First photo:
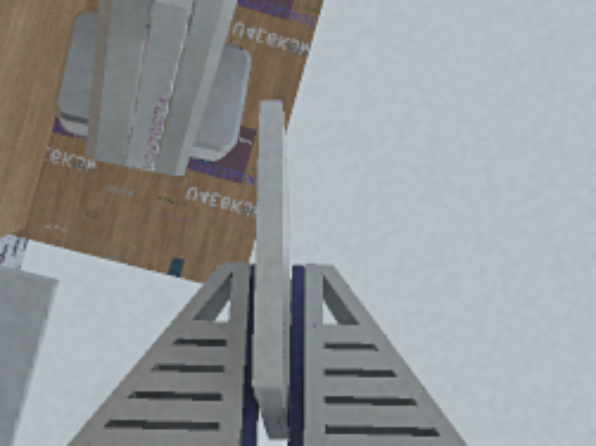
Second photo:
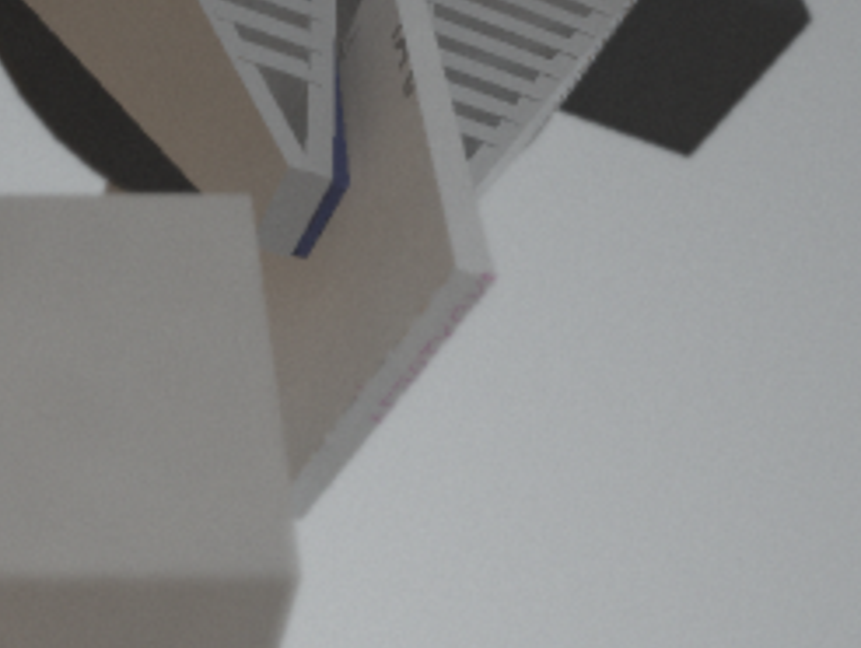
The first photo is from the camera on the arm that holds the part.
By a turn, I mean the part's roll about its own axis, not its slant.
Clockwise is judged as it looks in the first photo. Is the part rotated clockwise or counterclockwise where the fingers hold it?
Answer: counterclockwise
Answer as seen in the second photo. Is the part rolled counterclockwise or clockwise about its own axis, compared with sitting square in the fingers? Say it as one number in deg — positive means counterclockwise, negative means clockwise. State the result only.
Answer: -3.7
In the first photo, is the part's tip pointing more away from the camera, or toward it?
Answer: away
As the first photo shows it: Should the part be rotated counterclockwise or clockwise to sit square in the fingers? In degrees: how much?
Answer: 3.7° clockwise
